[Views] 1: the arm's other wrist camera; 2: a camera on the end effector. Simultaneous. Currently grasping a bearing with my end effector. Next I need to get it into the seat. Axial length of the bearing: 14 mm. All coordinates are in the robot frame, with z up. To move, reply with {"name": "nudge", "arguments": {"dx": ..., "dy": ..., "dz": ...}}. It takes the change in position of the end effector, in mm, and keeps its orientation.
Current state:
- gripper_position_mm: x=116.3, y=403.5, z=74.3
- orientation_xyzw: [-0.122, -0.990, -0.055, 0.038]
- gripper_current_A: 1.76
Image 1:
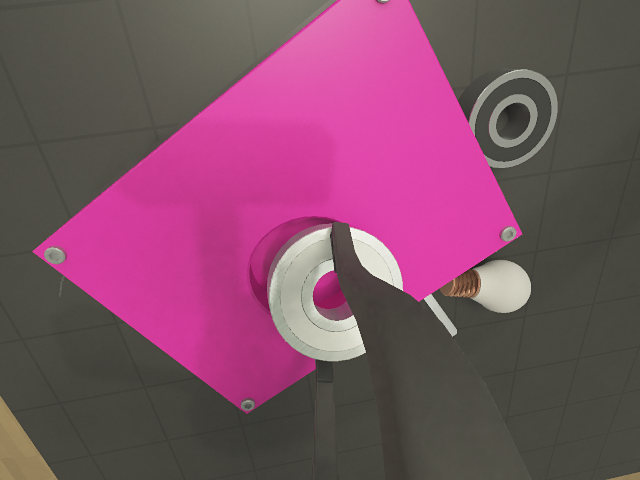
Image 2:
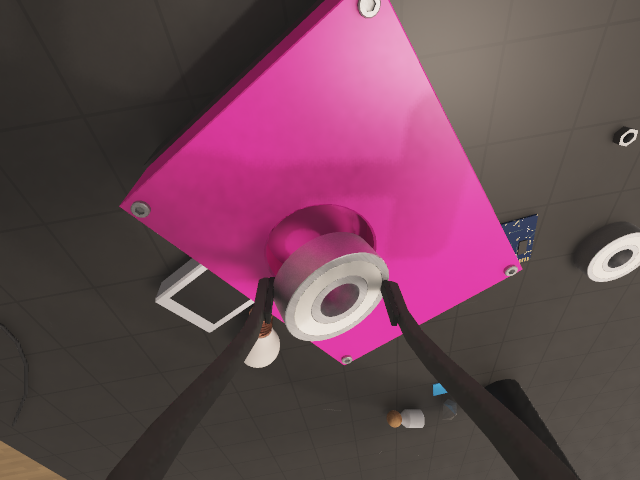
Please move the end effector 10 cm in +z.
{"name": "nudge", "arguments": {"dx": 0.0, "dy": 0.0, "dz": 100.0}}

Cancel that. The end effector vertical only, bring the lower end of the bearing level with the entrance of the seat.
{"name": "nudge", "arguments": {"dx": 0.0, "dy": 0.0, "dz": -9.3}}

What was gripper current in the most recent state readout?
1.76 A
